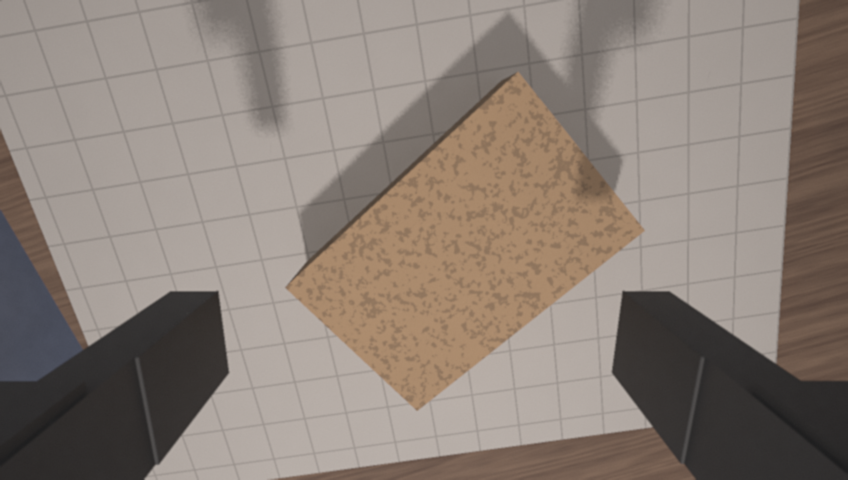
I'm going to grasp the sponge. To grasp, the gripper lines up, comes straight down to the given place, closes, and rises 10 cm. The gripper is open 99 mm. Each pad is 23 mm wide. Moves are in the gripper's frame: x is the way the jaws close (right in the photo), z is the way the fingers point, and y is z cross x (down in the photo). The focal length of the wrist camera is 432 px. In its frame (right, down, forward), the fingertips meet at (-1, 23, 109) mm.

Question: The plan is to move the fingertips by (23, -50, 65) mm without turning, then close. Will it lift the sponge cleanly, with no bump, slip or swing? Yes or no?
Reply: No
